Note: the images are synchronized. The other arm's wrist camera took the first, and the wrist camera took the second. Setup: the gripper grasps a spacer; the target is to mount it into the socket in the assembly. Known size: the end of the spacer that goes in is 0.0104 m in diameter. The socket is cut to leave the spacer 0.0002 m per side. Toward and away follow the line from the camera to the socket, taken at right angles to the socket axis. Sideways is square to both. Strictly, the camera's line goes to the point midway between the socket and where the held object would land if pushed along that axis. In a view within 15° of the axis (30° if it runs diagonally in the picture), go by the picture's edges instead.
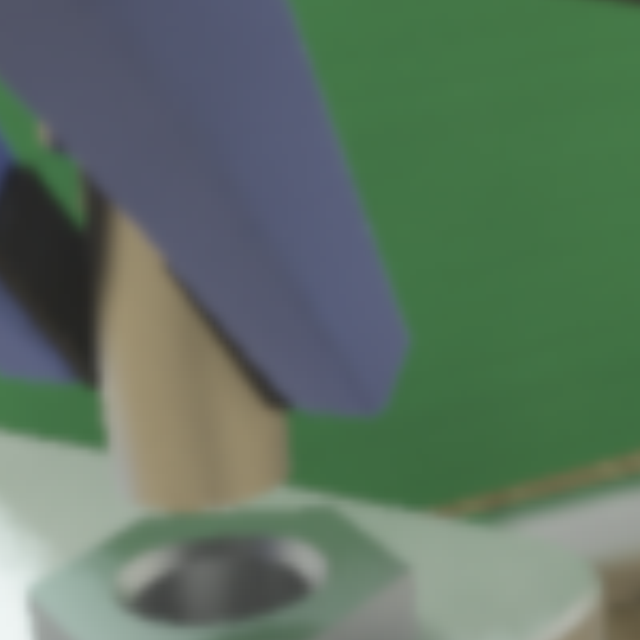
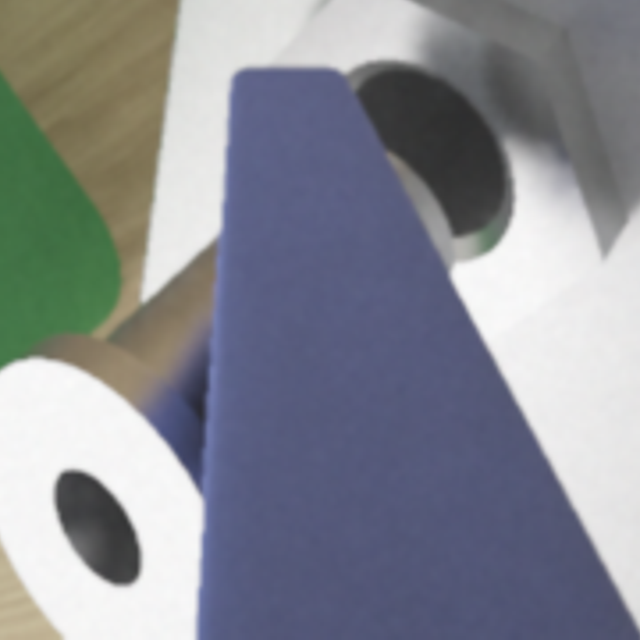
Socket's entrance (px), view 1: [219, 578]
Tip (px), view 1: [202, 475]
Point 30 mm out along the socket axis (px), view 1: [168, 109]
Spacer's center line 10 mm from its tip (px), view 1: [186, 320]
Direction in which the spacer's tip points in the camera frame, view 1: [0.01, 0.93, 0.36]
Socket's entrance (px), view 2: [414, 161]
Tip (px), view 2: [369, 226]
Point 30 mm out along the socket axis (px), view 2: [102, 500]
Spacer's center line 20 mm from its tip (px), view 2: [154, 463]
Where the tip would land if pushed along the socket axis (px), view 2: [425, 165]
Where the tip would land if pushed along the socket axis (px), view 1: [214, 583]
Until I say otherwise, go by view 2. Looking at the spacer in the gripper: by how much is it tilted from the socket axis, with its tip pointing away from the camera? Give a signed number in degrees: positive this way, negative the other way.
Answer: 0
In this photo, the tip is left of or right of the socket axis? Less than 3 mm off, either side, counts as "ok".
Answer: ok
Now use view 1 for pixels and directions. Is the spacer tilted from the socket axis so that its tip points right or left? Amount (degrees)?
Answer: 0 degrees
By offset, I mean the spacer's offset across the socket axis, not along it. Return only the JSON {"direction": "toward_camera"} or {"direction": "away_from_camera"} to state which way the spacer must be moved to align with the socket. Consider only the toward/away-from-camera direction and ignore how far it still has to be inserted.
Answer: {"direction": "away_from_camera"}
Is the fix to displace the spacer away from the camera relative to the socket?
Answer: Yes
